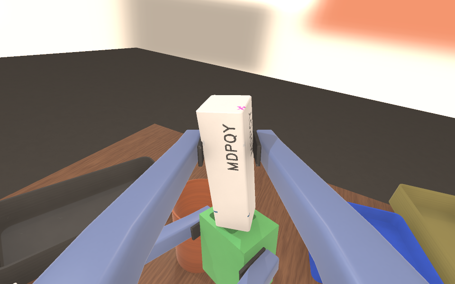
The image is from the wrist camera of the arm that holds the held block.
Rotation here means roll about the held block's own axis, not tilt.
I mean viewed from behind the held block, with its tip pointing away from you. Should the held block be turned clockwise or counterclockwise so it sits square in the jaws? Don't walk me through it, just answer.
counterclockwise

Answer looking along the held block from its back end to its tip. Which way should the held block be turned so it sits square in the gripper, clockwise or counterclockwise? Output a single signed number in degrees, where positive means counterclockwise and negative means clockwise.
16

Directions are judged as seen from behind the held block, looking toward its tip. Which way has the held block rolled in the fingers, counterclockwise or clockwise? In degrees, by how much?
clockwise, 16°

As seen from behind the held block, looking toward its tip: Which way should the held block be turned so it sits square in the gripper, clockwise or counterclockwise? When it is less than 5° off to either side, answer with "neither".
counterclockwise
